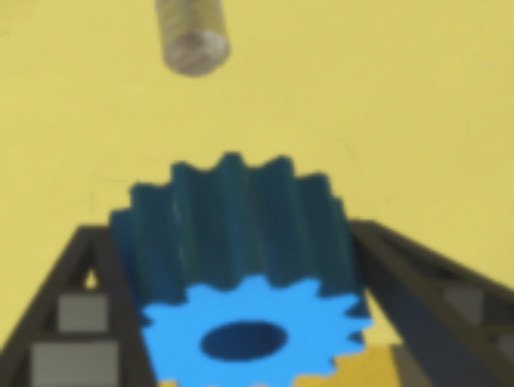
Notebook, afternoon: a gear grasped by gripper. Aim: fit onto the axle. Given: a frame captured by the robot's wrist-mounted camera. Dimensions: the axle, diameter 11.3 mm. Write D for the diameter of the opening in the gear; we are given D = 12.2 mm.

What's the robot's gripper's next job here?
It's lined up and straight, so slide it straight on.
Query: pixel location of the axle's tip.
(197, 63)
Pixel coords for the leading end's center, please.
(223, 221)
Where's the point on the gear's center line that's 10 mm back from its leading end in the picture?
(233, 279)
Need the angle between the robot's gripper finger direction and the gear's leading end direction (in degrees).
36.5
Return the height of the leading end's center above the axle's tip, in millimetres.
31.6
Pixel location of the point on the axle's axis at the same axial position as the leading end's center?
(223, 221)
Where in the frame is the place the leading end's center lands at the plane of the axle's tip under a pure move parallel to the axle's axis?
(197, 64)
